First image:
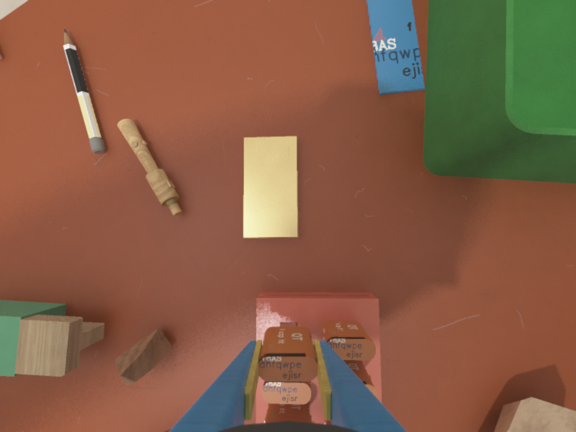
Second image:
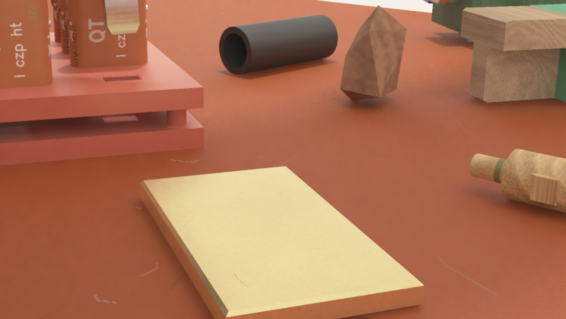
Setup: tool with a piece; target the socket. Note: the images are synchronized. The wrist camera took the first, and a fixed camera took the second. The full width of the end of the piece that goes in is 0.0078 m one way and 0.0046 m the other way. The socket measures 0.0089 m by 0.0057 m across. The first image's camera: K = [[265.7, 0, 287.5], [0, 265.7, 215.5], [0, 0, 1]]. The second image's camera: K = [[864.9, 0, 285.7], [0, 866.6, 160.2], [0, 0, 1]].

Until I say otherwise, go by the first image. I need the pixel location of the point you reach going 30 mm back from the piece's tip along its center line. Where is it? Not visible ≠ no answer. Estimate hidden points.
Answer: (288, 360)
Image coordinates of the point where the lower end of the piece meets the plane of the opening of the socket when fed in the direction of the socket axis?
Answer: (289, 318)
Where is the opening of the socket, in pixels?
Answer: (288, 328)
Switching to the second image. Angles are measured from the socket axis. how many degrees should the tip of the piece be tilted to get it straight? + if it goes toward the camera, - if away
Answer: -4.1°
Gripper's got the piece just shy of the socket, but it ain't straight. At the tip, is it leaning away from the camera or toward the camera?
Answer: Toward
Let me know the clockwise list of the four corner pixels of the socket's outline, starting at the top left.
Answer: (102, 76), (136, 74), (141, 79), (105, 81)
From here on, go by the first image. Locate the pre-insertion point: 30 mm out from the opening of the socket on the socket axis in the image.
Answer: (285, 353)
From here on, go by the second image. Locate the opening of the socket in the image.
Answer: (121, 77)
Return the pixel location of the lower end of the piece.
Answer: (122, 33)
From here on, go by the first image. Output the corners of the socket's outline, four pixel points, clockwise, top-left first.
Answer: (280, 322), (297, 322), (297, 334), (280, 333)
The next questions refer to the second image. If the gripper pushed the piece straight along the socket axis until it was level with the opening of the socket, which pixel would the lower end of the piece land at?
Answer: (124, 81)
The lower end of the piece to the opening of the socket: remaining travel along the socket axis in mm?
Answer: 12.1 mm
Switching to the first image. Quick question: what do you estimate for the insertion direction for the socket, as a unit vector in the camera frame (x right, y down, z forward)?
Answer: [0.05, 0.08, 1.00]
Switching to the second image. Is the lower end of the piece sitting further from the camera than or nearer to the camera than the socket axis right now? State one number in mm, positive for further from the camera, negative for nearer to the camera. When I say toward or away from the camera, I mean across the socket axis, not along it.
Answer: -4.8
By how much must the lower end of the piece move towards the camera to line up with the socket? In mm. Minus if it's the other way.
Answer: -4.8
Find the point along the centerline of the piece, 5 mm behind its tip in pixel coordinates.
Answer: (120, 12)
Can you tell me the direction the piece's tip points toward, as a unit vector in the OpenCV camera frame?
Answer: [0.05, 0.97, 0.25]
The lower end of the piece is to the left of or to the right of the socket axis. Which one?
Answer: right
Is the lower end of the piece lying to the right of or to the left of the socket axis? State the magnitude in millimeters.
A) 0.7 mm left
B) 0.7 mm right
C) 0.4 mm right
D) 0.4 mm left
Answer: B
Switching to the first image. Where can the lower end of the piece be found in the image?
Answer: (288, 326)
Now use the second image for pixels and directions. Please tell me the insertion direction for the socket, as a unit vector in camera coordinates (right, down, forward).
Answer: [-0.02, 0.95, 0.31]
